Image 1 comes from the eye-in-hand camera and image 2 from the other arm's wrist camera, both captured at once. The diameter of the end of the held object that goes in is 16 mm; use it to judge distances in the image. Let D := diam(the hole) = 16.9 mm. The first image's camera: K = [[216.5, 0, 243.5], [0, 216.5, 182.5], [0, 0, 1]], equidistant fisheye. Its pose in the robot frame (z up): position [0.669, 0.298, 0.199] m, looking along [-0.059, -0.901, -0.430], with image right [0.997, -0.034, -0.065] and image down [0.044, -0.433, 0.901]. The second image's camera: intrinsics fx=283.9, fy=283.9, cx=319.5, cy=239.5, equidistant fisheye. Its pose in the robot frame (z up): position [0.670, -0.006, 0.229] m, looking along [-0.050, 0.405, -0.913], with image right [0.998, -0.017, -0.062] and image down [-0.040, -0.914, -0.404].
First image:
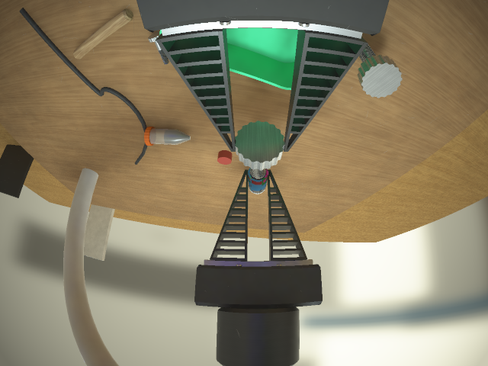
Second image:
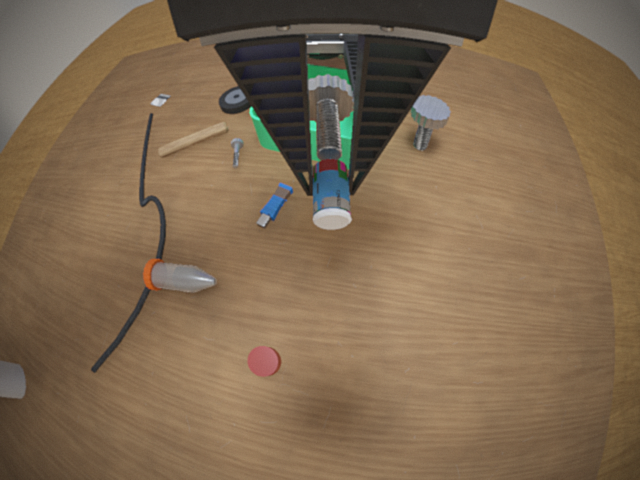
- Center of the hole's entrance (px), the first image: [258, 172]
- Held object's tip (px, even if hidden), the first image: [258, 171]
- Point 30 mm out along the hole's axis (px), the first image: [258, 157]
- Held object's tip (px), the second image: [329, 155]
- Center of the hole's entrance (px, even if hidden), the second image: [330, 168]
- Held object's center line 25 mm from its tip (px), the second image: [328, 125]
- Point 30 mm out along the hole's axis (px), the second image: [328, 133]
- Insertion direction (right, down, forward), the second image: [0.02, 0.93, -0.38]
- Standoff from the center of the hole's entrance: 8 mm
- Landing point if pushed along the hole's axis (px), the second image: [329, 165]
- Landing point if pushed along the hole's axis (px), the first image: [257, 175]
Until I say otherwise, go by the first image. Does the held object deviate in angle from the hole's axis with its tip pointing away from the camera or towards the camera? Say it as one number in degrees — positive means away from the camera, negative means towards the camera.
2.1
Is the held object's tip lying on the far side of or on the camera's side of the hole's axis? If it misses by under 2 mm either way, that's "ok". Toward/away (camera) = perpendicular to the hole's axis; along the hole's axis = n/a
Camera's side
